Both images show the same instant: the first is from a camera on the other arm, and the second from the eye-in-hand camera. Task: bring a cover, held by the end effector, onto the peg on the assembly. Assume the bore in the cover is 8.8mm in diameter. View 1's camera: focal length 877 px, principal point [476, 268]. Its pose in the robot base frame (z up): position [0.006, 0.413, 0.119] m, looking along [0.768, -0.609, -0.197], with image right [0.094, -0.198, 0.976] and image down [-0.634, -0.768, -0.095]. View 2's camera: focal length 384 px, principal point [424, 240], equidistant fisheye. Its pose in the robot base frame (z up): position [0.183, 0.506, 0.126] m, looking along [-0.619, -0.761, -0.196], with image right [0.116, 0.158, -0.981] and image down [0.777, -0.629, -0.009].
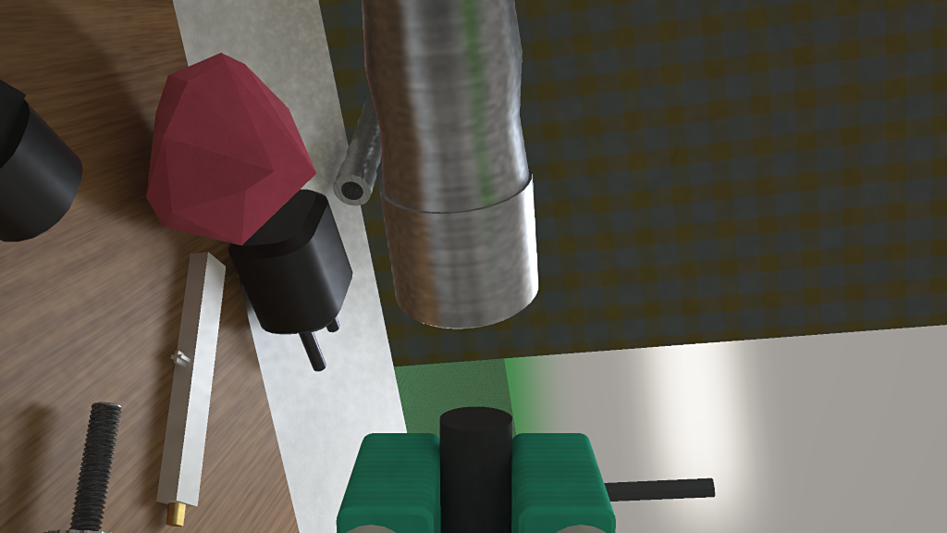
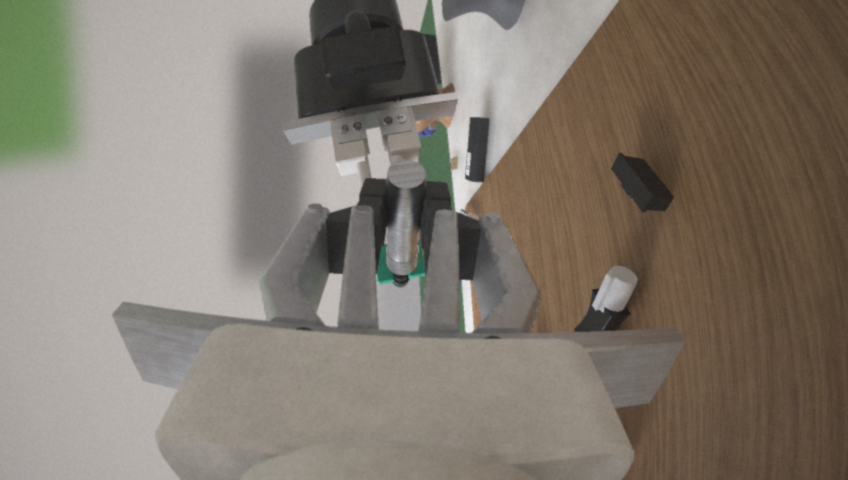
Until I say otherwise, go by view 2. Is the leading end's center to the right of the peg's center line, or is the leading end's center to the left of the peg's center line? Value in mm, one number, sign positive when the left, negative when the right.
-0.2
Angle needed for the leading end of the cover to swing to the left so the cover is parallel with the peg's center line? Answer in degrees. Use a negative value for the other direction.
0
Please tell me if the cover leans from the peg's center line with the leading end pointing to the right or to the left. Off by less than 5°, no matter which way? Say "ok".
ok
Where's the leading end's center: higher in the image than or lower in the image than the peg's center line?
Higher
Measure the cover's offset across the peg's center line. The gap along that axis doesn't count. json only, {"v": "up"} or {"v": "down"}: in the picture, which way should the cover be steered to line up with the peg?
{"v": "down"}
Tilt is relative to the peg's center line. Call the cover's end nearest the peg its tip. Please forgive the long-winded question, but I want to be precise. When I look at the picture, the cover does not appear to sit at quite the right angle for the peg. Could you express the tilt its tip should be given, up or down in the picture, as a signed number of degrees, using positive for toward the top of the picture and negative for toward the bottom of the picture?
+21°
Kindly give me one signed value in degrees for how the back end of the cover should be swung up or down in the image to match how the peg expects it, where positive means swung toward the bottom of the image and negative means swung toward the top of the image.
+21°
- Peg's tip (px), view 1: [476, 418]
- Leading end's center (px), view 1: [467, 289]
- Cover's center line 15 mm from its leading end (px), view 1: [453, 157]
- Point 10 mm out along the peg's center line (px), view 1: [476, 330]
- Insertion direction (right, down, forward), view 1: [0.00, 0.99, 0.17]
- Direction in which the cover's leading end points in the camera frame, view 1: [0.08, 0.86, 0.50]
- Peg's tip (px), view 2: [401, 271]
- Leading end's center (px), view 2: [401, 261]
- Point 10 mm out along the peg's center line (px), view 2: [401, 270]
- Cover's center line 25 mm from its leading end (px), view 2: [403, 235]
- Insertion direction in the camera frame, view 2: [-0.07, 0.16, 0.99]
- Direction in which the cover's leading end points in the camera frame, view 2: [-0.07, 0.50, 0.86]
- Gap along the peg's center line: 15.3 mm
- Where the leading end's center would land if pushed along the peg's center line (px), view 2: [401, 264]
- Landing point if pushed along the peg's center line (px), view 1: [467, 429]
